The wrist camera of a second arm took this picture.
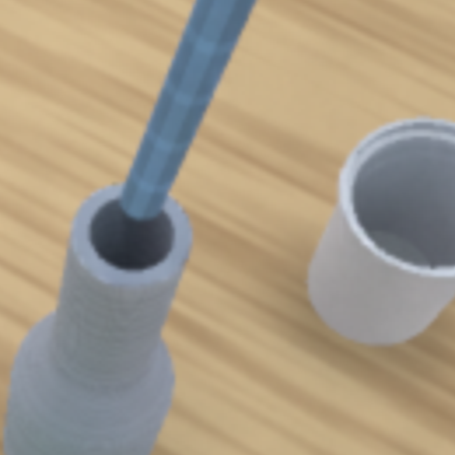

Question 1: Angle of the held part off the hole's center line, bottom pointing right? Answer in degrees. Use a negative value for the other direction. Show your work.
Bottom at x=141, y=200
30 mm back along its center line: x=202, y=56
If it were straight, that would be at x=182, y=48
The difference has a component of 20.7 px right
At about 9.56 px/mm, that's 20.7 / 9.56 = 2.2 mm
Its upper end leans asin(2.2 / 30) = 4° that way, so its bottom points left
Answer: -4
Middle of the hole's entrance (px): x=132, y=233
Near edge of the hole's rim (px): x=122, y=269
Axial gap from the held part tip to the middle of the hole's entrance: 8.3 mm
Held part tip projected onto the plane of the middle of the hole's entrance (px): x=132, y=233
